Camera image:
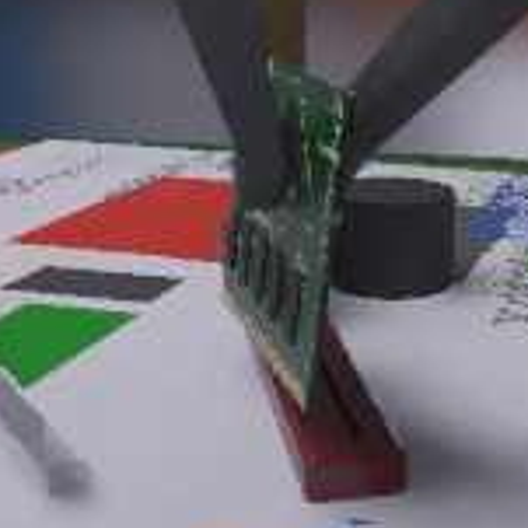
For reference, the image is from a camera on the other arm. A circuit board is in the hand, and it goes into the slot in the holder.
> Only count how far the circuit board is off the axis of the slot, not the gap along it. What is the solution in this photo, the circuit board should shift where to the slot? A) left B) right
B
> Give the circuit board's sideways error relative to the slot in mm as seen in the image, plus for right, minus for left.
-14 mm
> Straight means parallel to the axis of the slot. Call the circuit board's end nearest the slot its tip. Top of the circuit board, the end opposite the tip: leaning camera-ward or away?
Away
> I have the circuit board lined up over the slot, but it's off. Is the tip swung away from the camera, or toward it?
Toward the camera.
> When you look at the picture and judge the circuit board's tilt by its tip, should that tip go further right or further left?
The tip should go further right.
